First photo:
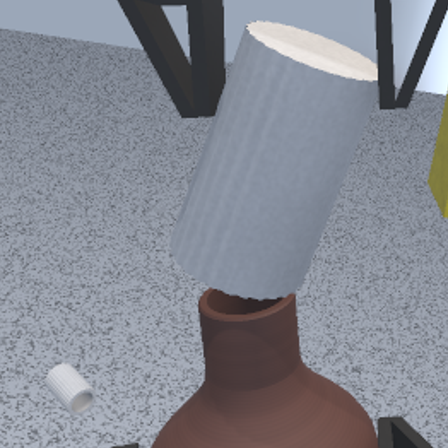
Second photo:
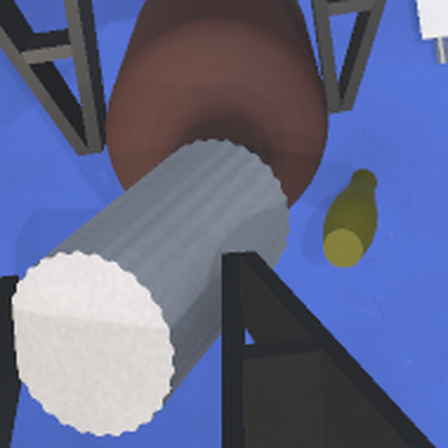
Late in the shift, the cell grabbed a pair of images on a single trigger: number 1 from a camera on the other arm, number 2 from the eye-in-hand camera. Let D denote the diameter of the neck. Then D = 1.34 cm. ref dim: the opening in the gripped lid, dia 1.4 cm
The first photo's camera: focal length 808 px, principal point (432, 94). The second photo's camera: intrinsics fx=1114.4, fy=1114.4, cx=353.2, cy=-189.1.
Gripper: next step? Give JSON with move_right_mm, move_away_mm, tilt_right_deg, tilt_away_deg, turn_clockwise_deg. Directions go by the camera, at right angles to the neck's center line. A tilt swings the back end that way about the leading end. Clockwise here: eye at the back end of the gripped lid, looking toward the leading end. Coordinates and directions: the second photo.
{"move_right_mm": -0.7, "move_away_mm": 0.1, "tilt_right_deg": 24, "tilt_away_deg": -2, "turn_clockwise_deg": 0}
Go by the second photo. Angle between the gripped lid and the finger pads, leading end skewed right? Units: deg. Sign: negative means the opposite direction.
24
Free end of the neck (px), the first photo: (246, 294)
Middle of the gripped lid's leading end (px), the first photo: (238, 259)
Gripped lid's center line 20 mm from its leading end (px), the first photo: (286, 131)
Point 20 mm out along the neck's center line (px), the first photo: (233, 160)
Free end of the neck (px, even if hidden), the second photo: (215, 195)
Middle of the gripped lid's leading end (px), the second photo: (220, 212)
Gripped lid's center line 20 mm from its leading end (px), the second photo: (145, 287)
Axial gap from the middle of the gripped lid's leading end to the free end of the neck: 6 mm
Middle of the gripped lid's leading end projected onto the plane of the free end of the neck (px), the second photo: (221, 194)
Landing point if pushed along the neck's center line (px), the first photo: (241, 295)
